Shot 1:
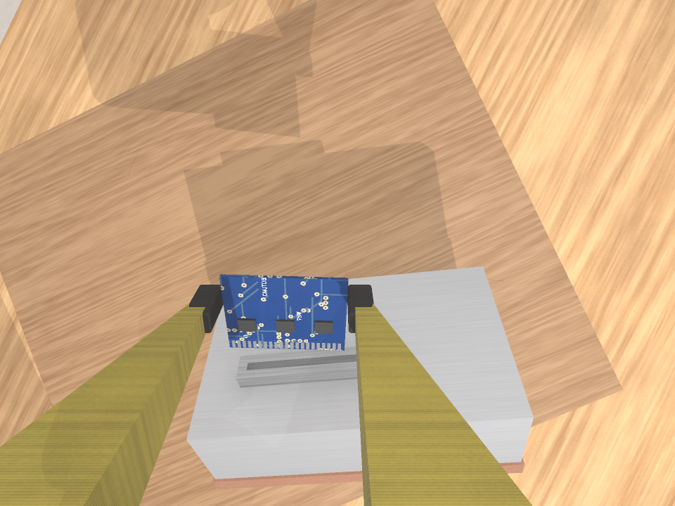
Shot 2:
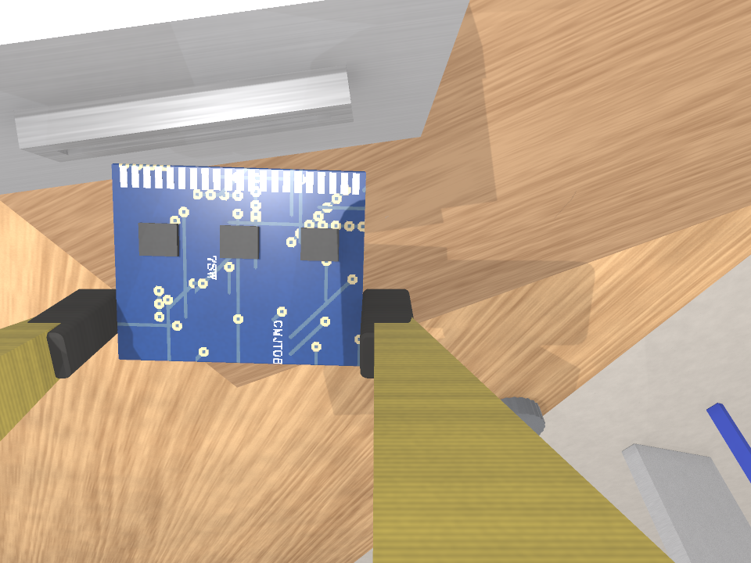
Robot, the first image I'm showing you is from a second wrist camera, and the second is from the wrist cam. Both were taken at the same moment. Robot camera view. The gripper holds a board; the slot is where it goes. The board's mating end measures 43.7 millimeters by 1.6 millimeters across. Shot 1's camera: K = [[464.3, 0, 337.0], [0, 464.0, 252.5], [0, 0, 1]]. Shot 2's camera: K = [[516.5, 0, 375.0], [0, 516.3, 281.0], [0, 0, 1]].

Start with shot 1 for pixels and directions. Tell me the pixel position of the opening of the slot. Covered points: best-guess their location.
(304, 361)
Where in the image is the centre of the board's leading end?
(287, 347)
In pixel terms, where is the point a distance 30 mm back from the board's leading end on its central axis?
(284, 287)
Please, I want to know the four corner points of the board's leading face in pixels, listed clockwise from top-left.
(231, 344), (343, 347), (343, 350), (230, 347)
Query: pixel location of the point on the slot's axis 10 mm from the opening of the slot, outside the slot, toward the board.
(299, 346)
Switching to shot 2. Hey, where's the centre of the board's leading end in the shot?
(240, 167)
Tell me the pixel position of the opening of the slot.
(196, 134)
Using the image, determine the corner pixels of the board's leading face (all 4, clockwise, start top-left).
(113, 163), (364, 171), (364, 172), (117, 164)
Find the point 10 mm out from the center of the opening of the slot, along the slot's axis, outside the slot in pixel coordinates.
(205, 194)
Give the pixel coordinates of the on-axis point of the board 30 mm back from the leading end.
(240, 336)
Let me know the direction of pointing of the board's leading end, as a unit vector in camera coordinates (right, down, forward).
[0.03, -0.99, -0.13]
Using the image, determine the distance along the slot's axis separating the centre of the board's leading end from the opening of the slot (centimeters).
0.58 cm
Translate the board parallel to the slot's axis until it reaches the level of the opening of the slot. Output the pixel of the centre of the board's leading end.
(235, 134)
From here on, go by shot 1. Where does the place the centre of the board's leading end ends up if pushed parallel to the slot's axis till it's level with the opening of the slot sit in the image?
(290, 356)
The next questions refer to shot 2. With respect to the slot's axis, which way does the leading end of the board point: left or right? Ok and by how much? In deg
right, 8°
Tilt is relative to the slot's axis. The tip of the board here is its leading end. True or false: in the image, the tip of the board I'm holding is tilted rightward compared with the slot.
True
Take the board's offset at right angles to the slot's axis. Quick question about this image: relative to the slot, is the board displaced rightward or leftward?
It's displaced rightward.
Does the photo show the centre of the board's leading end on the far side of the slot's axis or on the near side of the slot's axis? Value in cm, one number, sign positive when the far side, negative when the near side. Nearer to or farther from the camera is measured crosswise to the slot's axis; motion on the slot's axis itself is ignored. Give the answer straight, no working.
0.14
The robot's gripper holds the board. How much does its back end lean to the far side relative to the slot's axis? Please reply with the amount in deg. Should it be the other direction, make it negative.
8
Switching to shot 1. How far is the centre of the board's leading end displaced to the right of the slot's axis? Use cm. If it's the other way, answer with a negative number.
-0.45
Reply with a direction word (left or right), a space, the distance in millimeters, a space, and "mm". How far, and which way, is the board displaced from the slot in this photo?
left 4.5 mm
